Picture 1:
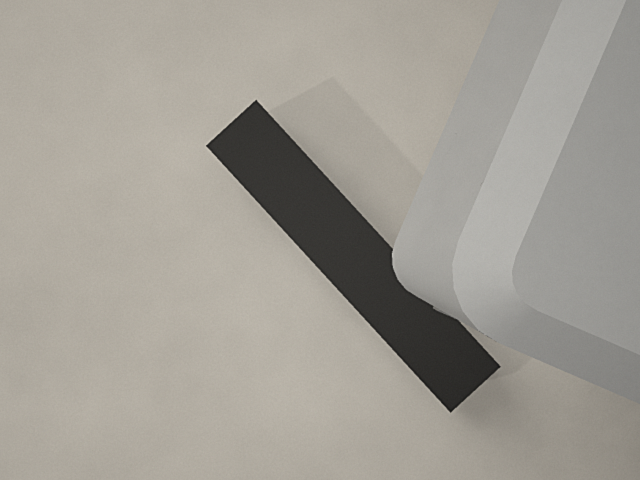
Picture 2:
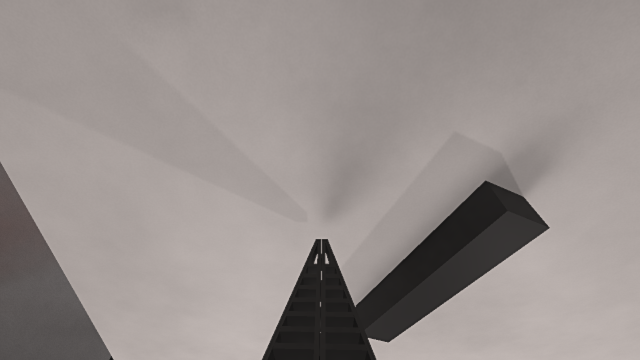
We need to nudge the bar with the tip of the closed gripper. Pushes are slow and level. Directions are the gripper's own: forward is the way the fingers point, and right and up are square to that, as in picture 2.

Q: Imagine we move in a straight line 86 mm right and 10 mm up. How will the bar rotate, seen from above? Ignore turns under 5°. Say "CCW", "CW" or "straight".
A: CW

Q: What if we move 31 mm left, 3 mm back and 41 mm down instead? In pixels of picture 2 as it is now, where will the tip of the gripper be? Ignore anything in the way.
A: (271, 289)

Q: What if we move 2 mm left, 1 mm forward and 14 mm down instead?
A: (318, 257)

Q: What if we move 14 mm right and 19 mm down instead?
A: (345, 265)
